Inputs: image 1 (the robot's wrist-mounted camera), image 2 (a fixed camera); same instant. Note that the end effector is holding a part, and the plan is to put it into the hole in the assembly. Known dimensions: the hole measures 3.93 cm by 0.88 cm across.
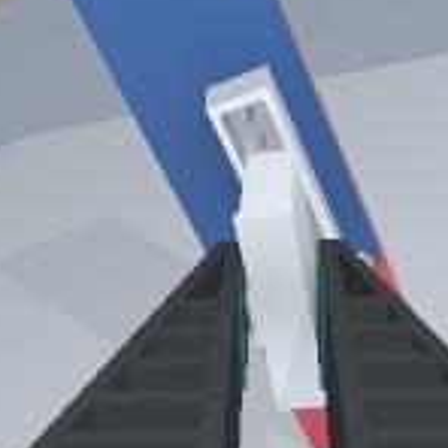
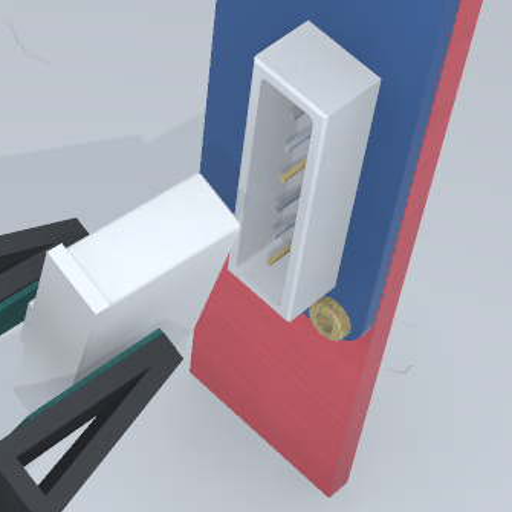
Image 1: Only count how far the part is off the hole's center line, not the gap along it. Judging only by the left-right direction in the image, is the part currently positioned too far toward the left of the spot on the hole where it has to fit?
No
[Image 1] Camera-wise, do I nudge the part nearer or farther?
nearer
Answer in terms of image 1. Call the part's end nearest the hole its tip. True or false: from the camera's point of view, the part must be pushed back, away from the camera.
False
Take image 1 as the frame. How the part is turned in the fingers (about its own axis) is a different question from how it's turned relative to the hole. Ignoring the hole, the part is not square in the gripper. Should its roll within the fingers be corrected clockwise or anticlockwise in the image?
Clockwise
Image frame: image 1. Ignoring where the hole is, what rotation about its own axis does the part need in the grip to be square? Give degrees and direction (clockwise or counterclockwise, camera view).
9° clockwise
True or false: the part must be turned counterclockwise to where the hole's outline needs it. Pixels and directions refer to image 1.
True
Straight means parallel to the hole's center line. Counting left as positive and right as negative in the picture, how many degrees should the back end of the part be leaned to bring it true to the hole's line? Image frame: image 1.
-5°
